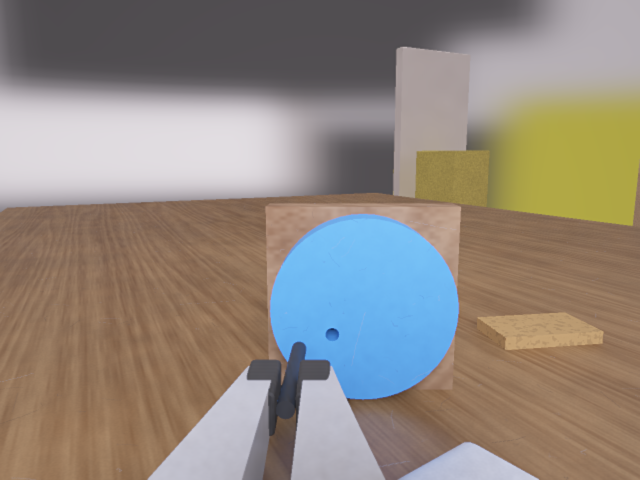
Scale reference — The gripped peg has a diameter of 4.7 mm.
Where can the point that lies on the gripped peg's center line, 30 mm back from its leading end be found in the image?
(288, 394)

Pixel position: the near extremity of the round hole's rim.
(332, 328)

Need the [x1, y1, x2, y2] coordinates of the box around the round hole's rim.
[325, 328, 339, 341]

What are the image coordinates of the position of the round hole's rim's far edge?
(331, 341)

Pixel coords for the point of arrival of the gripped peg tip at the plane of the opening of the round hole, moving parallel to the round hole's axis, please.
(303, 321)

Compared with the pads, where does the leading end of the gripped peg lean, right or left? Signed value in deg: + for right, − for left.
2.0

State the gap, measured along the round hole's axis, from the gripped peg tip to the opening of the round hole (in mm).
25 mm

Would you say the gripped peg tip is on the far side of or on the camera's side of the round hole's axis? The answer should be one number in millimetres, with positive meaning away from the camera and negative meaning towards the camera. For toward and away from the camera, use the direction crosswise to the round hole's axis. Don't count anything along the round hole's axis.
-4

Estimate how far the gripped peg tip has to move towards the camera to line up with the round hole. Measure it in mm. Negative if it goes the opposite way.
-4

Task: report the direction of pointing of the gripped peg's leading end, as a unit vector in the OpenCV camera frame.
[0.03, -0.16, 0.99]

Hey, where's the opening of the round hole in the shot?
(332, 334)

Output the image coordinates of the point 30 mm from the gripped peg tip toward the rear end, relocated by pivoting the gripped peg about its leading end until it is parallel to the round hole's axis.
(291, 395)

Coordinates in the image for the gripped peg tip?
(299, 348)
